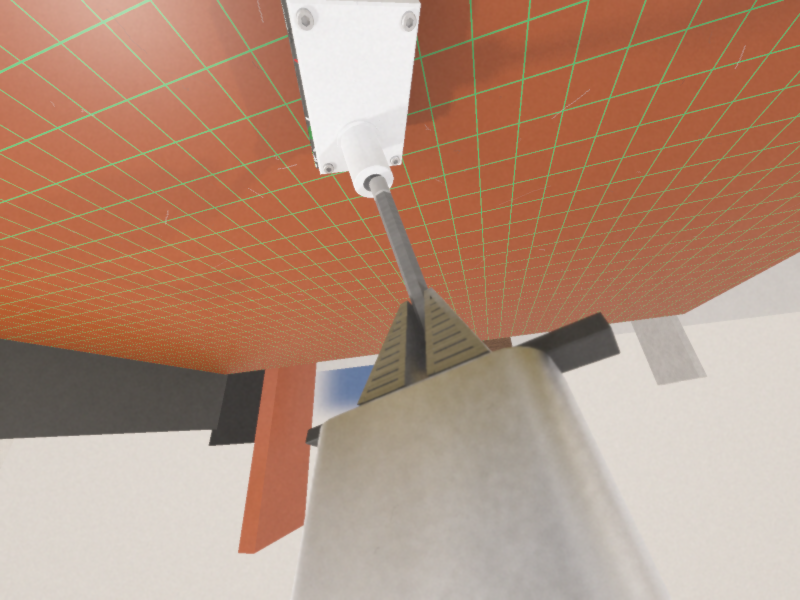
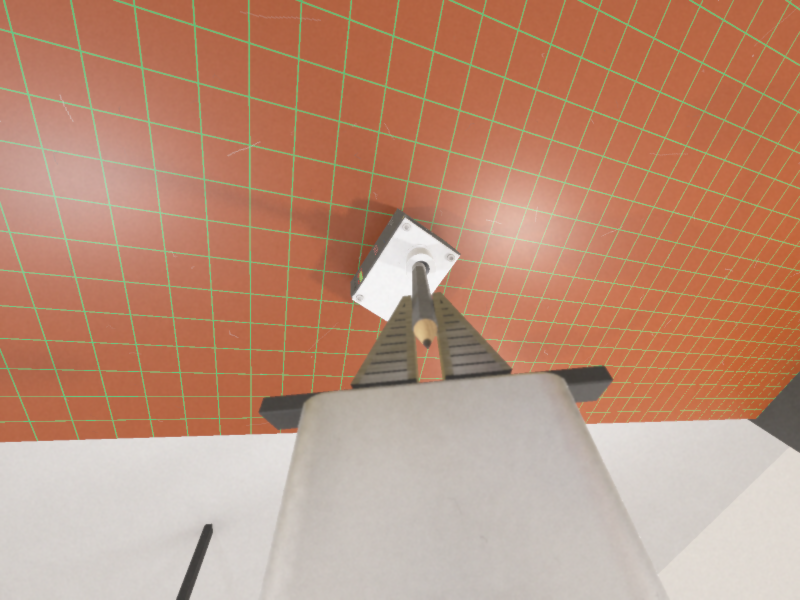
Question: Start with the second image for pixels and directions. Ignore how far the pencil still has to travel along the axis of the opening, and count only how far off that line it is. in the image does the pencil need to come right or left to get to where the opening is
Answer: right
